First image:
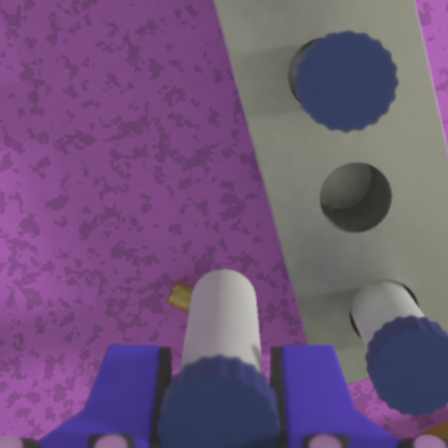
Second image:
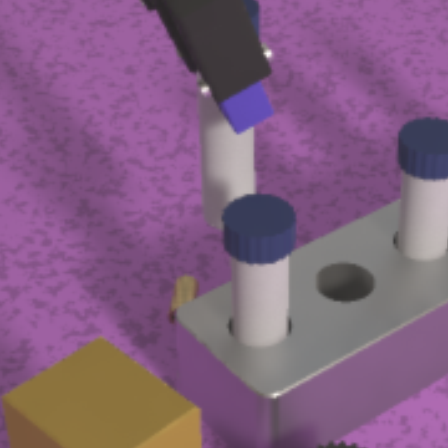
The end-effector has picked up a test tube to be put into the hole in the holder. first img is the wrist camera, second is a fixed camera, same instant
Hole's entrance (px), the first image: (355, 197)
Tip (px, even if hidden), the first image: (223, 298)
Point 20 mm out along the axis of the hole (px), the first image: (370, 215)
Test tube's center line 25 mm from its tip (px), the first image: (222, 337)
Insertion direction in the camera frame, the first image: [0.00, -0.21, 0.98]
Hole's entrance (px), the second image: (344, 282)
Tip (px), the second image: (228, 216)
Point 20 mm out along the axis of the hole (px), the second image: (347, 224)
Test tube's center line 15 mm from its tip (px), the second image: (227, 172)
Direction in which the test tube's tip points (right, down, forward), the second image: [-0.05, 0.77, 0.64]
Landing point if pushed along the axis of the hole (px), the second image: (229, 236)
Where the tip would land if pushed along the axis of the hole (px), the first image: (224, 289)
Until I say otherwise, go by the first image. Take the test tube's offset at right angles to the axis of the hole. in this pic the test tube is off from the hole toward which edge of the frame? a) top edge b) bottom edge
b
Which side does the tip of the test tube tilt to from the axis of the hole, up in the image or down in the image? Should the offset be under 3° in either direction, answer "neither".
neither
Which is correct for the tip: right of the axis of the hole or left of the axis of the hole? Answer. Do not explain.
Left
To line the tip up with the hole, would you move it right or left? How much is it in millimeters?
30.3 mm right
